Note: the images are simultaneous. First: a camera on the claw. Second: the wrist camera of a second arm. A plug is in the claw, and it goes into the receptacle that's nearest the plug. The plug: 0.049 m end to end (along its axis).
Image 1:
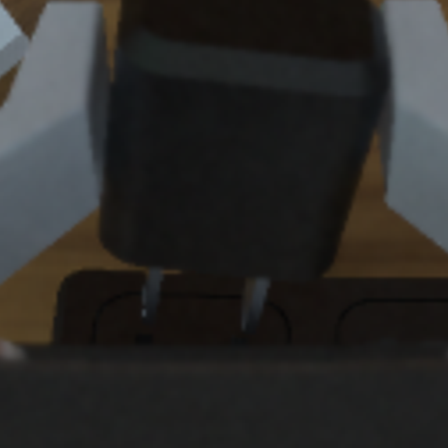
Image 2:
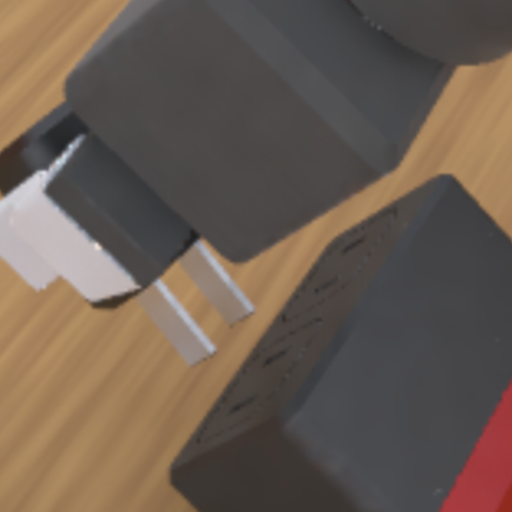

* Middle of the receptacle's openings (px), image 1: (190, 356)
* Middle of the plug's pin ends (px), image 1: (198, 311)
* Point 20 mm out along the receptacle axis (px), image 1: (192, 260)
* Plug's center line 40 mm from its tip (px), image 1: (246, 76)
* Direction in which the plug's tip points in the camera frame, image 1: [-0.15, 0.79, 0.60]
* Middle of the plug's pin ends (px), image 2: (224, 339)
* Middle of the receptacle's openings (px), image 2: (260, 380)
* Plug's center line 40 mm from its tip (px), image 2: (76, 156)
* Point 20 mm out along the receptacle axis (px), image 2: (180, 296)
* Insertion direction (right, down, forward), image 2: [0.67, 0.73, 0.14]
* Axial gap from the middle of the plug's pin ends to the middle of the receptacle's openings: 9.3 mm
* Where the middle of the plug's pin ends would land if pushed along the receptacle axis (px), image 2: (260, 377)
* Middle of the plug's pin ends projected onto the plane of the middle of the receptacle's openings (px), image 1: (197, 353)

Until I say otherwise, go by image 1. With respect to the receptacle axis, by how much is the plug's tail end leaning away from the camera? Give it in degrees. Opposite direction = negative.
0

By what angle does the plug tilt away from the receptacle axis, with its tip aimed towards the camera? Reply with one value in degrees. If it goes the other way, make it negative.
0

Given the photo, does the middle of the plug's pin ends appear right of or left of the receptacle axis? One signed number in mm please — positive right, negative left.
0.9

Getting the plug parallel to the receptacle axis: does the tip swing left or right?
Right

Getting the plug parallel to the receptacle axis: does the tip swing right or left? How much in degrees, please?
Right, 6 deg

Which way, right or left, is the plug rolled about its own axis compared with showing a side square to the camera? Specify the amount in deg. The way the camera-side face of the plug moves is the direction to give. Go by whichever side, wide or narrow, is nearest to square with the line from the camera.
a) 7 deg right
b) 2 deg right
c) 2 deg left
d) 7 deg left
a

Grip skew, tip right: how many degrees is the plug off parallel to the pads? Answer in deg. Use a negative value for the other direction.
-9
